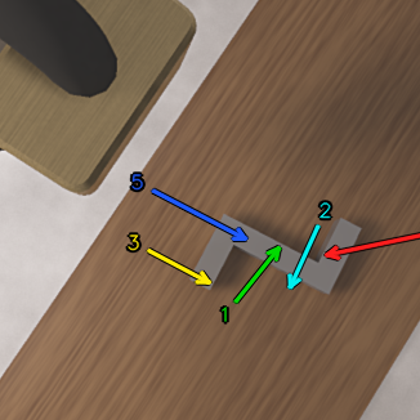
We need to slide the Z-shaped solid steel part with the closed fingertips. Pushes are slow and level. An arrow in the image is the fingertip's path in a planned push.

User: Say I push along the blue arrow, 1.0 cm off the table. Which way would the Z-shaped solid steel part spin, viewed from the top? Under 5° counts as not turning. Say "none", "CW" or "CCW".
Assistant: none
